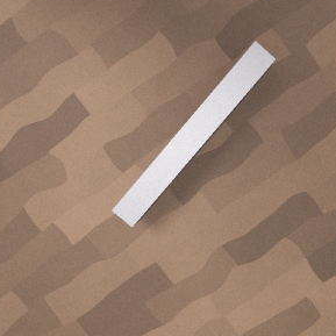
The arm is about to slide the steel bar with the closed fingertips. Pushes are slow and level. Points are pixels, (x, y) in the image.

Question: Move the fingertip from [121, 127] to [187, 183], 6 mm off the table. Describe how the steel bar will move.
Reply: It slides, and turns counterclockwise by about 30° (seen from above).
